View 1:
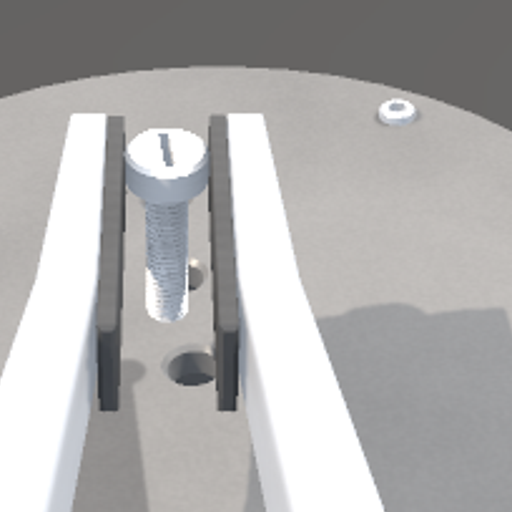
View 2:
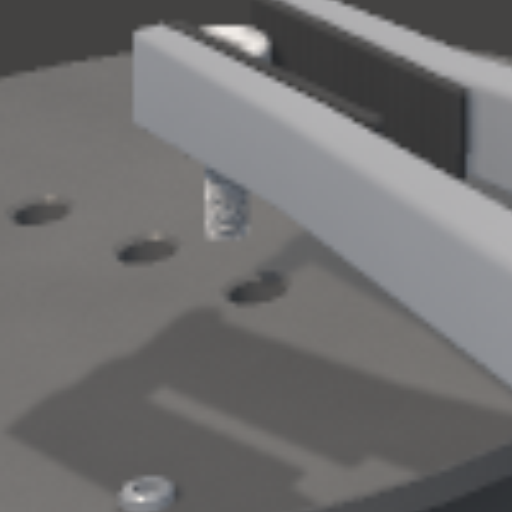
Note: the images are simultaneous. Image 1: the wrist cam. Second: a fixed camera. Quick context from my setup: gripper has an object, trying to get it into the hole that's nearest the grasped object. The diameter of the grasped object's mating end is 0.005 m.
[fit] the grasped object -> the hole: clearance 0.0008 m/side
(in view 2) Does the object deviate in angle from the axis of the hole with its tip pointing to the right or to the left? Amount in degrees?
5° left

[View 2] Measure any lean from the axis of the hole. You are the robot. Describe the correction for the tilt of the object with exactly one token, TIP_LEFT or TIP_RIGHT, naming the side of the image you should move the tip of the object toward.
TIP_RIGHT
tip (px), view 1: [167, 309]
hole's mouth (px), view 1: [193, 364]
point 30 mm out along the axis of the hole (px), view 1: [176, 153]
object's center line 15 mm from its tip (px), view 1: [167, 208]
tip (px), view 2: [226, 231]
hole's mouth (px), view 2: [256, 288]
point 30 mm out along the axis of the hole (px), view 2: [234, 42]
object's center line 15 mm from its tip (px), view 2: [226, 108]
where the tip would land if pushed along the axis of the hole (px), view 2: [231, 293]
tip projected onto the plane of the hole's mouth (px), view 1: [172, 359]
